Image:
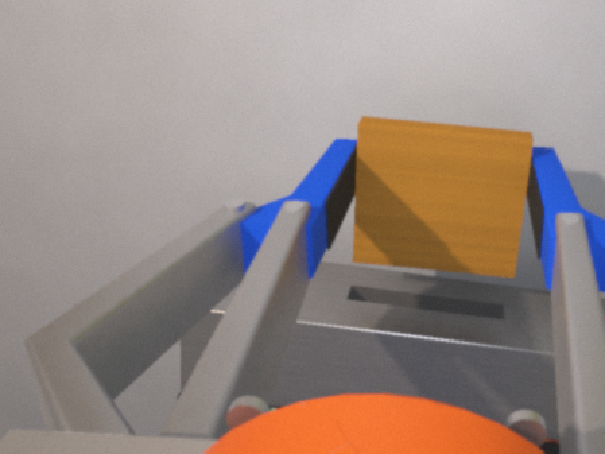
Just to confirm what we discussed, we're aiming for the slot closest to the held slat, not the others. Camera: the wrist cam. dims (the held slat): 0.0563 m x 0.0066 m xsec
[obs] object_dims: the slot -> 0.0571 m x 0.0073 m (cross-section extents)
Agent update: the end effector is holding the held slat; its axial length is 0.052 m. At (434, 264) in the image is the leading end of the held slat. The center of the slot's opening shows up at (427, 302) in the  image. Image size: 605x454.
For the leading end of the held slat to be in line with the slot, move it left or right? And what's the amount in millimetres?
1 mm left
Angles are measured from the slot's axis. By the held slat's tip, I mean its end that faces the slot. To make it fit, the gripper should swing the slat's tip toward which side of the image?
Left
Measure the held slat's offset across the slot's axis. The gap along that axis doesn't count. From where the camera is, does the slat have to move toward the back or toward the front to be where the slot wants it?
back
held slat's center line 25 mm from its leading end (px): (439, 201)
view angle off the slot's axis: 48 degrees
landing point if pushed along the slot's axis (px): (428, 305)
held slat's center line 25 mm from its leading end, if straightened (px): (443, 202)
